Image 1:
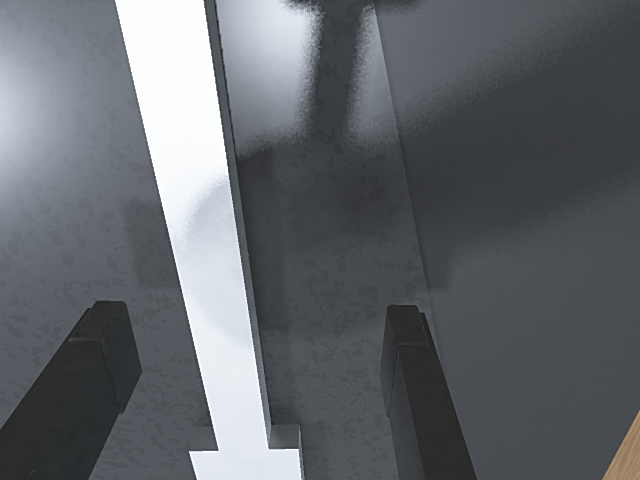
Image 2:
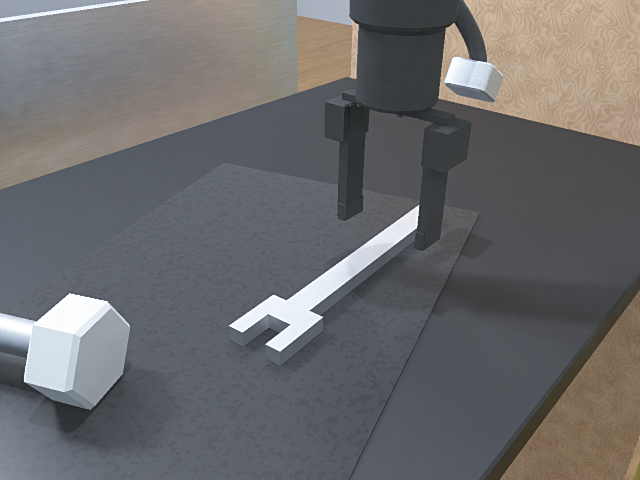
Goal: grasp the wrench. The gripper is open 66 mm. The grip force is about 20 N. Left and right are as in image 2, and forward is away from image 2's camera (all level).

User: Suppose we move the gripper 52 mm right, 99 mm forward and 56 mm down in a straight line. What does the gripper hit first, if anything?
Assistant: The table
